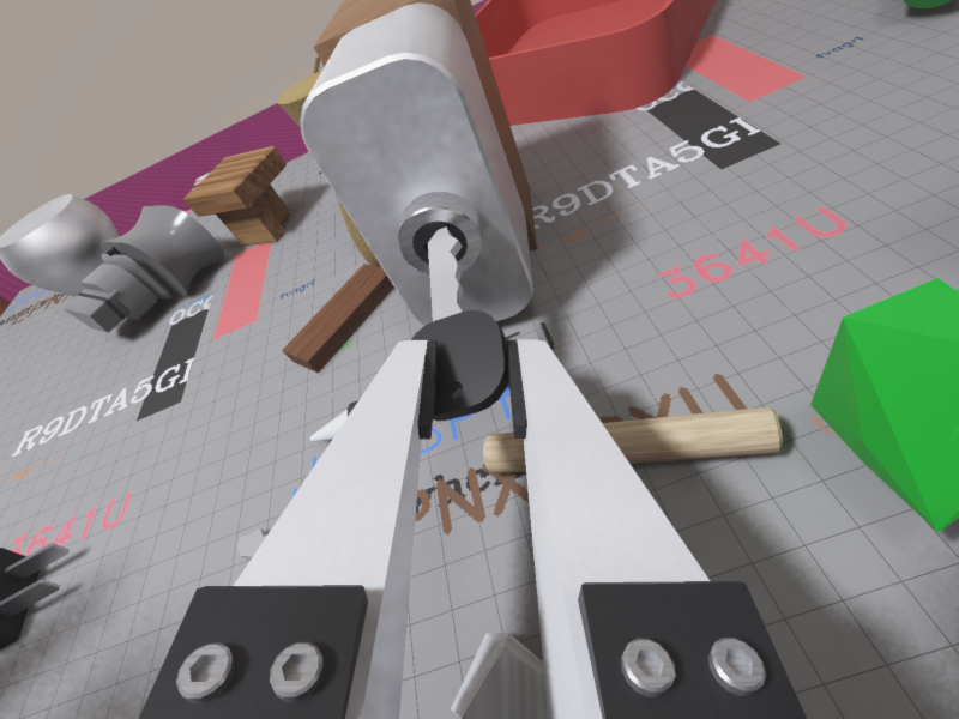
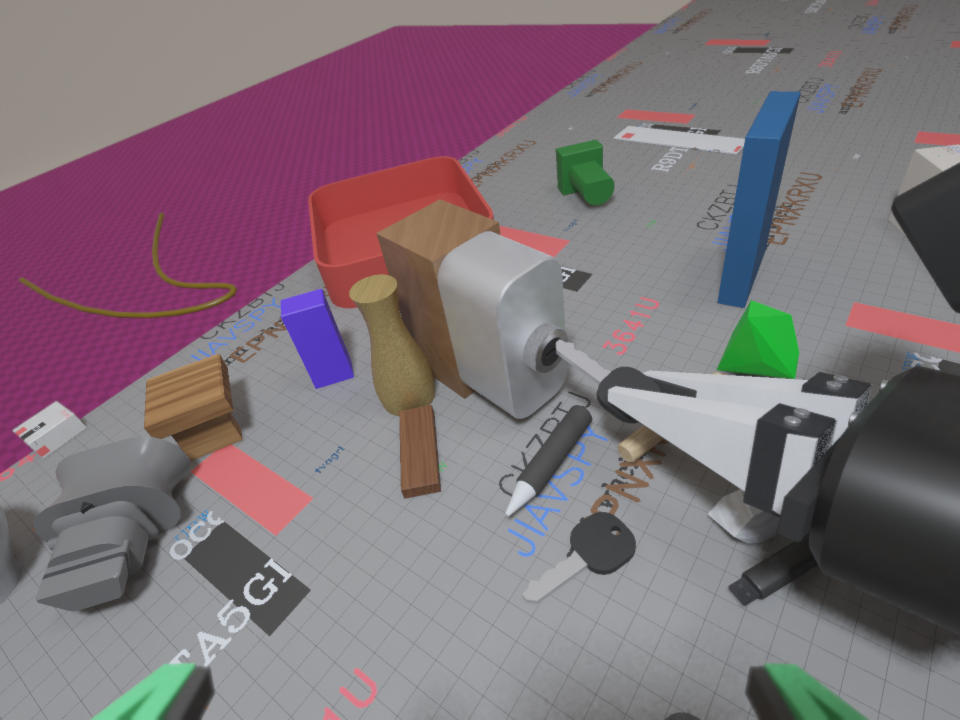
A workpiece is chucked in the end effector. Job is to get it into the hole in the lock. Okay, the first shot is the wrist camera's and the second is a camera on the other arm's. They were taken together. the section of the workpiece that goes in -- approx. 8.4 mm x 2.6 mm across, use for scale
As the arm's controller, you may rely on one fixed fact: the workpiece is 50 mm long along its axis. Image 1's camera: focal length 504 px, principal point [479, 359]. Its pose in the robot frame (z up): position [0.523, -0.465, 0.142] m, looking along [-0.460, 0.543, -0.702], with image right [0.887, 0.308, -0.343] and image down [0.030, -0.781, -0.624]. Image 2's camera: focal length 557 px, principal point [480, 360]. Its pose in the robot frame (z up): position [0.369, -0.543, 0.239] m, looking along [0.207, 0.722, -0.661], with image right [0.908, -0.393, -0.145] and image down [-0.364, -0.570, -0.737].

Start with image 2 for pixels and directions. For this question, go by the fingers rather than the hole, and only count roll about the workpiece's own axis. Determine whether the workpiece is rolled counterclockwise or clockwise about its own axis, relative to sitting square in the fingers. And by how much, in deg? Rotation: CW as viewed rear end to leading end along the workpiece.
counterclockwise, 23 degrees
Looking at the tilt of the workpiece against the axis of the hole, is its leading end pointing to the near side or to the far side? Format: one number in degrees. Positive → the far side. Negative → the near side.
-11
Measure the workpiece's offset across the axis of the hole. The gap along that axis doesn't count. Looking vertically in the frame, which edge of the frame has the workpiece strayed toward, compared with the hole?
The top edge
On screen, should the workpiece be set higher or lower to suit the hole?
lower
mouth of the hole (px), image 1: [440, 244]
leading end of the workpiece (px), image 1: [444, 231]
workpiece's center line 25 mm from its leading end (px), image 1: [451, 312]
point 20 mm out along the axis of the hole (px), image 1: [435, 295]
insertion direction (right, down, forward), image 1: [0.00, -0.75, 0.66]
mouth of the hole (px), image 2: [552, 351]
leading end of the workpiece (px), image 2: [557, 342]
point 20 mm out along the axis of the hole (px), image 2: [587, 370]
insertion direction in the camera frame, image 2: [-0.67, -0.42, 0.61]
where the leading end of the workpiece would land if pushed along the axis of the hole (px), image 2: [556, 341]
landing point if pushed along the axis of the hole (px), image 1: [444, 229]
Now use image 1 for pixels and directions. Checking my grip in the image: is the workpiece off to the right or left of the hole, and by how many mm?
Right, 0.8 mm
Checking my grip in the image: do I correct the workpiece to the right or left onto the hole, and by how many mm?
Left, 0.8 mm
